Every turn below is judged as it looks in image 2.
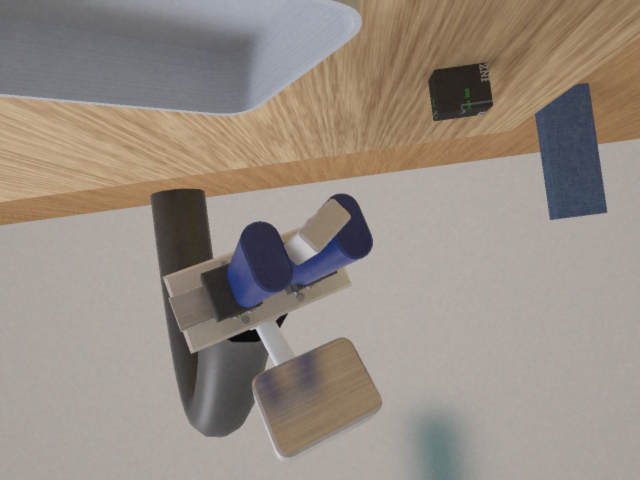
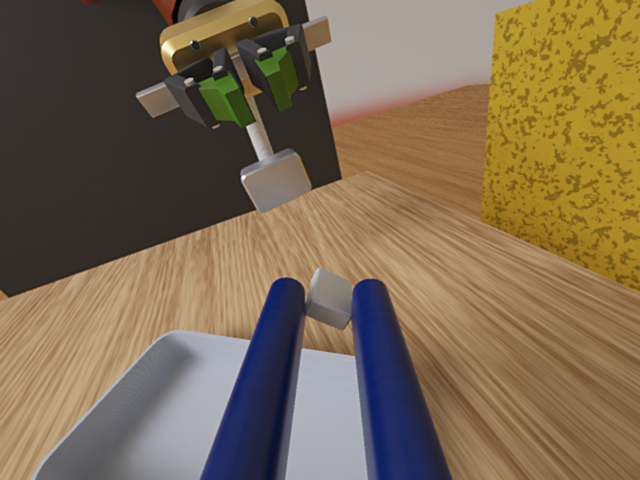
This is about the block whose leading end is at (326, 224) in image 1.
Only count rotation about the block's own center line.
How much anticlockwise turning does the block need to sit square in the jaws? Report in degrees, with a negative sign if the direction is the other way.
25
